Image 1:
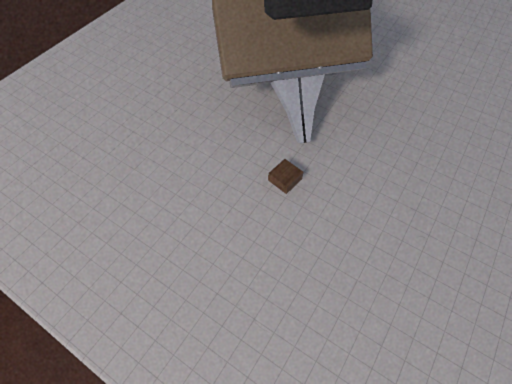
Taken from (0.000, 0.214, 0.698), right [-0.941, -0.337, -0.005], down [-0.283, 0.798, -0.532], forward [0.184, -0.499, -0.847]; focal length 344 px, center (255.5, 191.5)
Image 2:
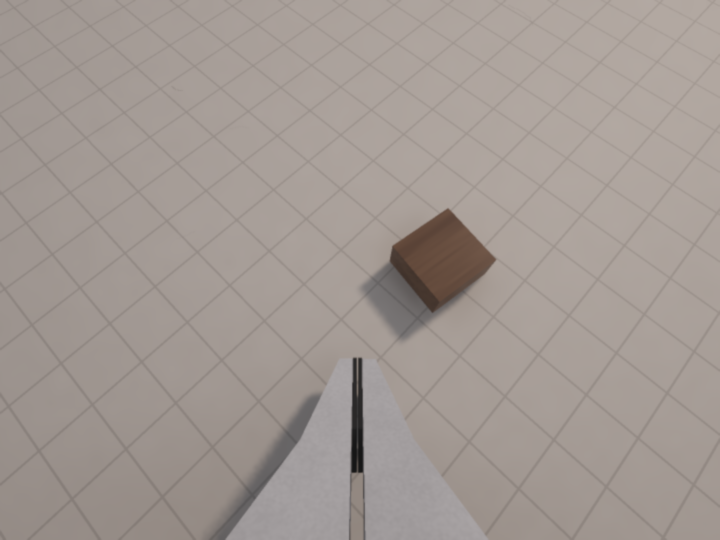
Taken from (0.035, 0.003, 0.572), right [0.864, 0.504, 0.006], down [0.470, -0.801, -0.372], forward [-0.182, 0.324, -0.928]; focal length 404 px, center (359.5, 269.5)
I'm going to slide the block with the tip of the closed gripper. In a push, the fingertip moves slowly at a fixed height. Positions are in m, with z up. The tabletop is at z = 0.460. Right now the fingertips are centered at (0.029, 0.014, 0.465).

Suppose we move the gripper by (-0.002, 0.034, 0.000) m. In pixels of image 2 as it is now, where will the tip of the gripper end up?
(413, 267)

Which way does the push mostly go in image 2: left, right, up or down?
up

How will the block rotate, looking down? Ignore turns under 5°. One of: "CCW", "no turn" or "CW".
CW

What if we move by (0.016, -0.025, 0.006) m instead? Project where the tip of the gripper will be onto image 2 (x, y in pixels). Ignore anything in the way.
(364, 516)

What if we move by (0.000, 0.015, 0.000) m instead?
(386, 326)
